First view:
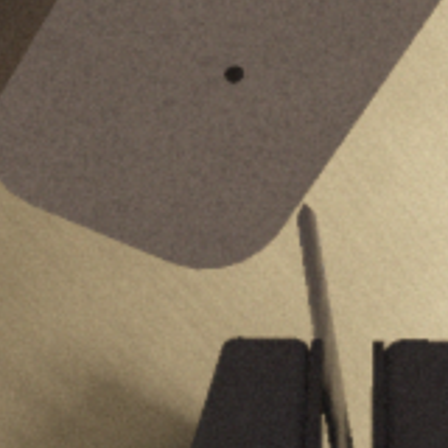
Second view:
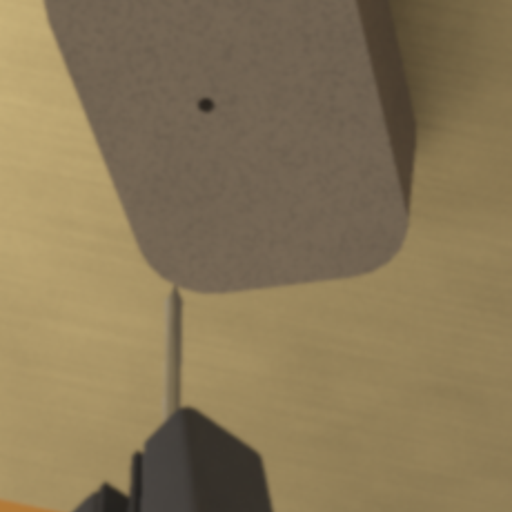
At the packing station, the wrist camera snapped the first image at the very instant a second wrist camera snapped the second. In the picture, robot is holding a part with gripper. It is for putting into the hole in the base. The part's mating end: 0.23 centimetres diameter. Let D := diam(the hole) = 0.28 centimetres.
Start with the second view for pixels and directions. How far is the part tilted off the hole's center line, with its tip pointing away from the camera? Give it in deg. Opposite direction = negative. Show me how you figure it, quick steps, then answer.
If it were straight, the part would be seen about 42° from end-on
It's seen about 38° from end-on
Its back end leans 42 - 38 = 4° closer to the camera, so its tip points farther from the camera
=> 4

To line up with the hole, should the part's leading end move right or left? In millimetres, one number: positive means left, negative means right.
2.3

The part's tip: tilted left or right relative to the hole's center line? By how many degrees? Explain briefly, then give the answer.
Tip at [175, 286]
20 mm back along its center line: [172, 381]
If it were straight, that would be at [149, 386]
The difference has a component of 21.4 px right
At about 7.74 px/mm, that's 21.4 / 7.74 = 2.8 mm
Its back end leans asin(2.8 / 20) = 8° that way, so its tip points left
=> left, 8 degrees

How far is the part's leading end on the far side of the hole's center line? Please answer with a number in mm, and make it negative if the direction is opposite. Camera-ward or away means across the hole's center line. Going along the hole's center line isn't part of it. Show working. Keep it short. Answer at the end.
The second view: tip at [175, 286], hole at [206, 105]
The first view: tip at [304, 203], hole at [234, 74]
Let g be the gap along the axis, d the offset away from the second view's camera, and s the offset to the right in the second view
s ≈ 2.3 mm
In the second view it looks 24.6 mm out along the axis: 0.57 g + 0.82 d - 0.01 s = 24.6
In the first view it looks 2.2 mm across the axis (right is positive): 0.98 d - 0.18 s = 2.2
Solving: g = 39.4 mm, d = 2.7 mm
=> 2.7

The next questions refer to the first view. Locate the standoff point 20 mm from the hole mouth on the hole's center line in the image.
[262, 147]

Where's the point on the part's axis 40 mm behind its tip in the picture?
[332, 391]

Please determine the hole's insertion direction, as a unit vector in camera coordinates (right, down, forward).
[-0.24, -0.58, 0.78]

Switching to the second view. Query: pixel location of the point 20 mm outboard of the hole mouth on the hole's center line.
[185, 183]

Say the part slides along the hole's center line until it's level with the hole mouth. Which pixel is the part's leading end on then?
[217, 123]

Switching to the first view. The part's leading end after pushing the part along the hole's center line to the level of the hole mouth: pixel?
[242, 51]
